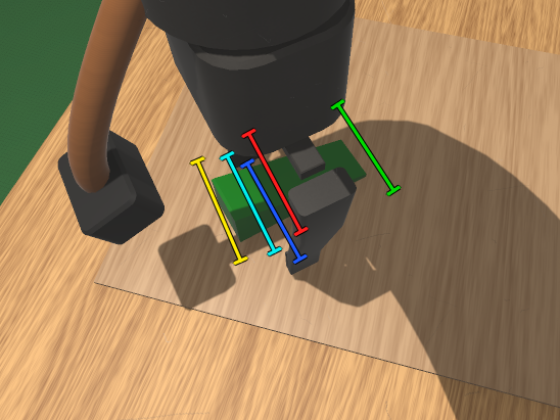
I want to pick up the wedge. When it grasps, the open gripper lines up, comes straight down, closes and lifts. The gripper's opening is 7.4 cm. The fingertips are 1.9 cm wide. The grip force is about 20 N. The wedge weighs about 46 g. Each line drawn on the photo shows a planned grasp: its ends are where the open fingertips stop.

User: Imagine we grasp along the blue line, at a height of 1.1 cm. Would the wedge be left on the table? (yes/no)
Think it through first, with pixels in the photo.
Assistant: Open fingertips: [247, 163] and [300, 259]
Way in: clear.
The fingers overlap it by 1.6 cm from their tips.
Width at the pads: 3.1 cm
Once gripped, the pads press on it head-on.
Weight: about 46 g
Center of mass: [275, 190], 0.7 cm horizontally from the middle of where it's gripped
The pads can hold that.
Answer: no
